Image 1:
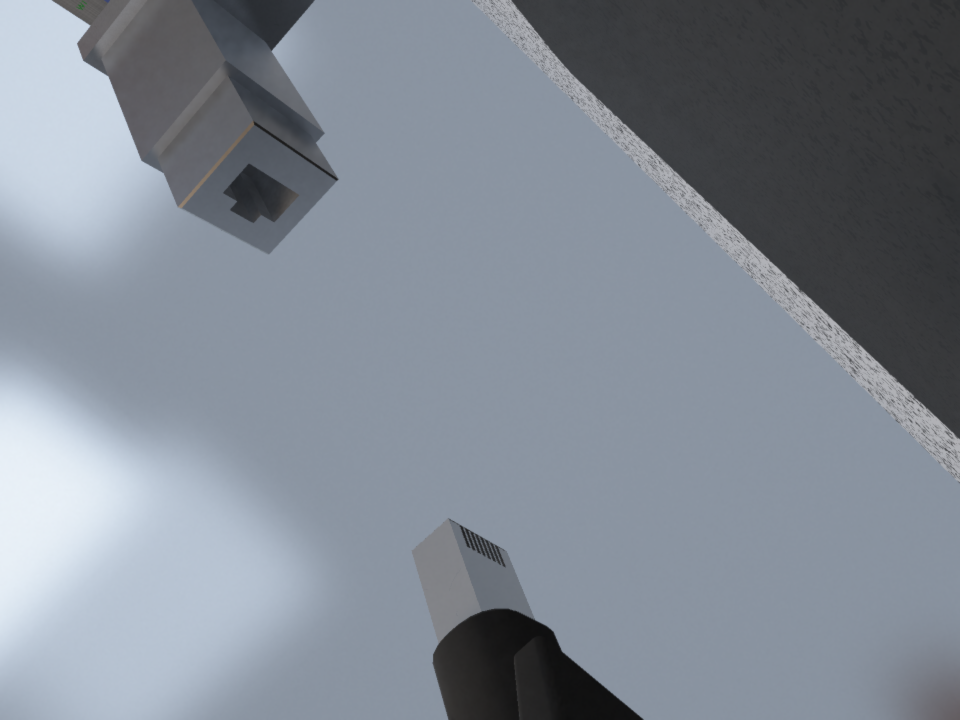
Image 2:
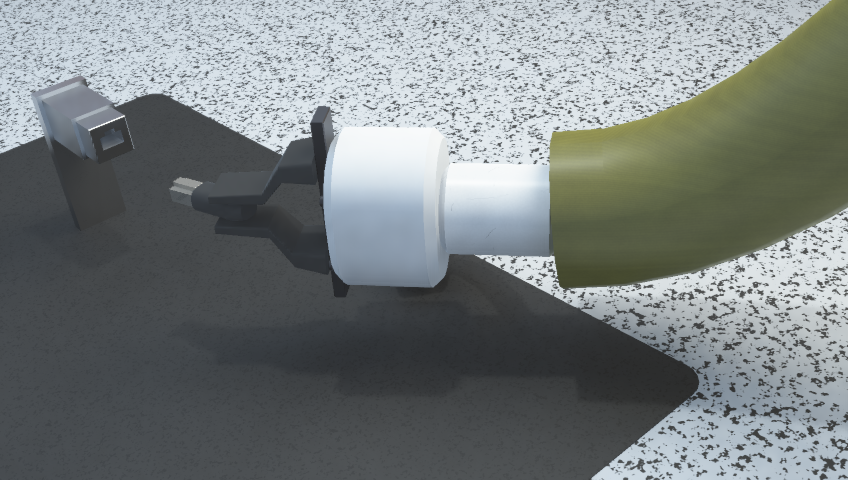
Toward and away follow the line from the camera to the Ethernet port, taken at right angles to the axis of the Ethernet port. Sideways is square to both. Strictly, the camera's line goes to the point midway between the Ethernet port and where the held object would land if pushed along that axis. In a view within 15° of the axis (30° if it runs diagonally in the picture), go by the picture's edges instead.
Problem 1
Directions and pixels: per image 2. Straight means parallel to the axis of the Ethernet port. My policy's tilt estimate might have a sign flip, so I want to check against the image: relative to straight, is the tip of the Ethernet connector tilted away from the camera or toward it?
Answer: The tip is tilted toward the camera.
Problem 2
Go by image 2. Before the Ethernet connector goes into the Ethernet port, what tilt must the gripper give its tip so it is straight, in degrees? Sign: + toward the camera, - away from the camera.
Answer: -11°
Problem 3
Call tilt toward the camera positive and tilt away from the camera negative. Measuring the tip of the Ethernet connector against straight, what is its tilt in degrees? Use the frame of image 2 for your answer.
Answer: +11°
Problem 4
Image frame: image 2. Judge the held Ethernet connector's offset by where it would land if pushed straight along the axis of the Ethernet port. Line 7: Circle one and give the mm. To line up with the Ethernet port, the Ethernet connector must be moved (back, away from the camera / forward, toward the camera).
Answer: Back, away from the camera, 2 mm
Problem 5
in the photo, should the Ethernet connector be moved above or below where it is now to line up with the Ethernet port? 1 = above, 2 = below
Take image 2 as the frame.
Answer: 1
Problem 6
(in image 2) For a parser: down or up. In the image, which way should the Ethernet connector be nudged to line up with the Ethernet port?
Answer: up
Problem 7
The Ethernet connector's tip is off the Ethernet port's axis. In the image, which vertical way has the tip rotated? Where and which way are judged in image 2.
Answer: Down
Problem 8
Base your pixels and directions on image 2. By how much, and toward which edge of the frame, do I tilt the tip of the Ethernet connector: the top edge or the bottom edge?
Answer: 13° toward the top edge
